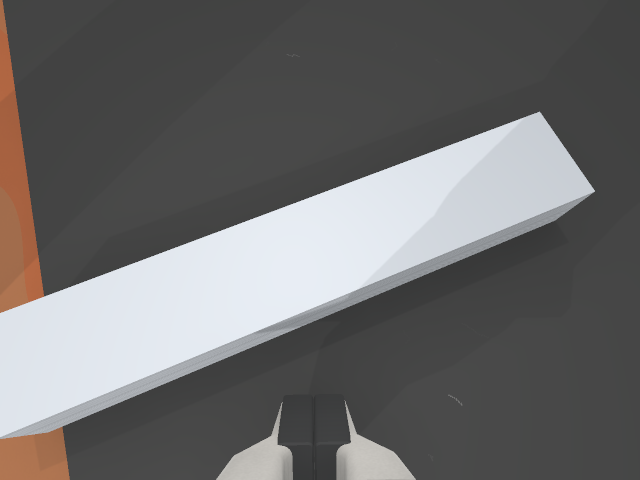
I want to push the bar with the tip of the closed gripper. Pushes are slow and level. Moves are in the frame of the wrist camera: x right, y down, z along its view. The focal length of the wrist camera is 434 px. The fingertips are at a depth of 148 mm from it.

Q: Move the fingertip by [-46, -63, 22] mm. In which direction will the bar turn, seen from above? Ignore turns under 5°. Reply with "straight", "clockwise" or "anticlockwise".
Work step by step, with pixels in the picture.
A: The push goes from [314, 429] to [196, 243].
In the picture, it goes mostly up.
The center of mass is at [305, 264].
The push's line passes left of the center of mass.
Pushing up, left of the center of mass, turns it clockwise.
Answer: clockwise
